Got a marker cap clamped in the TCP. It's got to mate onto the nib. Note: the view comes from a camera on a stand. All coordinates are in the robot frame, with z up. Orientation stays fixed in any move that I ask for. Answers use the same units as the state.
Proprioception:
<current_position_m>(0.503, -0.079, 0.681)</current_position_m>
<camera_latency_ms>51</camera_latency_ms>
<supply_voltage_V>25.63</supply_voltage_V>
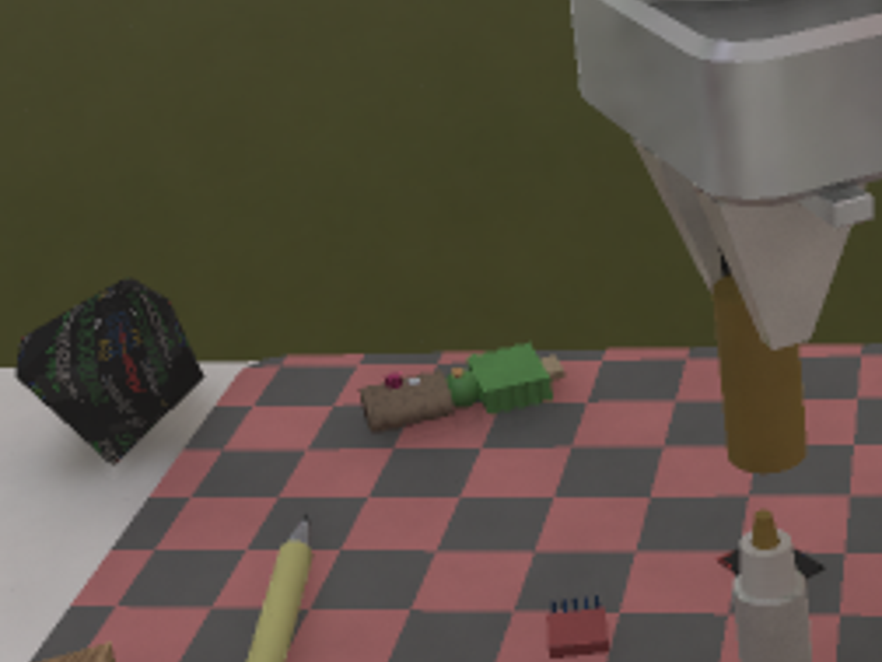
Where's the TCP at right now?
(0.503, -0.079, 0.681)
